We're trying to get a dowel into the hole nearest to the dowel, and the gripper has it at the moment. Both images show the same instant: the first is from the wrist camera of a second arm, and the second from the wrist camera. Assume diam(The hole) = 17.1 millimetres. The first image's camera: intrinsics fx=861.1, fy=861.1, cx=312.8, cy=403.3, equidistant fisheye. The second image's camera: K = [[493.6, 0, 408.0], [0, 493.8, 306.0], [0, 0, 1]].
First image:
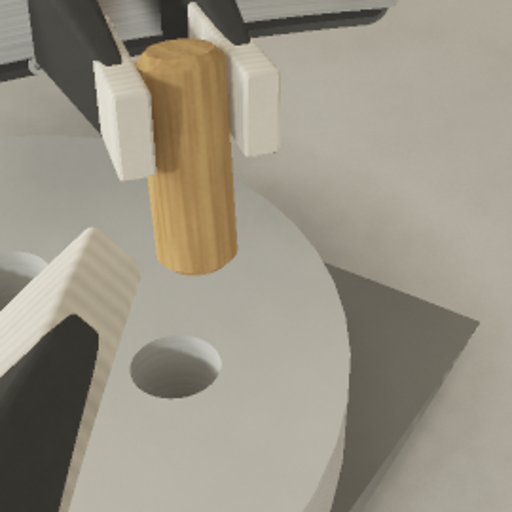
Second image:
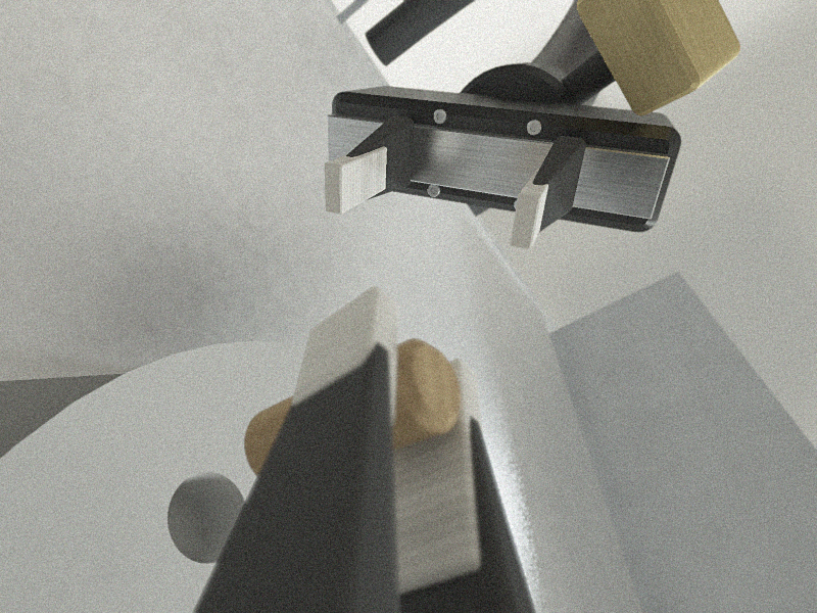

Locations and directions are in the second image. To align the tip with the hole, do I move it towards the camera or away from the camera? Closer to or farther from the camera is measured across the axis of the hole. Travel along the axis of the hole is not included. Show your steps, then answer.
The second image: tip at x=272, y=448, hole at x=209, y=515
The first image: tip at x=198, y=259, hole at x=175, y=365
Let g be the gap along the axis, d the offset away from the second image's camera, and s the offset downward in the second image
s ≈ -5.7 mm
In the second image it looks 12.5 mm out along the axis: 0.56 g + 0.83 d + 0.04 s = 12.5
In the first image it looks 17.0 mm out along the axis: 0.73 g - 0.57 d + 0.37 s = 17.0
Solving: g = 25.0 mm, d = -1.5 mm
Answer: away

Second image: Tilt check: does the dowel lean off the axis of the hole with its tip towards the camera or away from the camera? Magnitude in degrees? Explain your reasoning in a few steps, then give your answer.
If it were straight, the dowel would be seen about 42° from end-on
It's seen about 38° from end-on
Its back end leans 42 - 38 = 4° towards the camera, so its tip points away from the camera
Answer: away, 4°

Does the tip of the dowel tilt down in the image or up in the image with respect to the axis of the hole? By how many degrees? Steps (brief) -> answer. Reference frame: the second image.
Tip at x=272, y=448
30 mm back along its center line: x=402, y=394
If it were straight, that would be at x=404, y=378
The difference has a component of 14.5 px down in the image
At about 7.11 px/mm, that's 14.5 / 7.11 = 2.0 mm
Its back end leans asin(2.0 / 30) = 4° that way, so its tip points up in the image
Answer: up, 4°

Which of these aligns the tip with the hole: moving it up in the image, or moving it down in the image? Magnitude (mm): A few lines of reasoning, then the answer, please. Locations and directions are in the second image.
Tip at x=272, y=448, hole at x=209, y=515
Gap along the axis ≈ 25.0 mm
Pushed straight in, it lands at x=192, y=491
Its miss has a component of 29.8 px up in the image
Scale that way ≈ 5.21 px/mm
Offset = 29.8 / 5.21 = 5.7 mm
Answer: down, 5.7 mm
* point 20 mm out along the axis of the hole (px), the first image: x=165, y=280
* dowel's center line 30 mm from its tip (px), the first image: x=182, y=88
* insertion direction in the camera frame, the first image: [-0.03, 0.69, 0.72]
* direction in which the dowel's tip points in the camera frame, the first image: [0.01, 0.75, 0.66]
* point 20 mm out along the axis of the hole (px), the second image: x=274, y=484
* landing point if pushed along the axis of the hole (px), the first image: x=206, y=369

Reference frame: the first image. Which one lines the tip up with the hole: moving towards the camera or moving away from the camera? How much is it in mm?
away, 1.7 mm
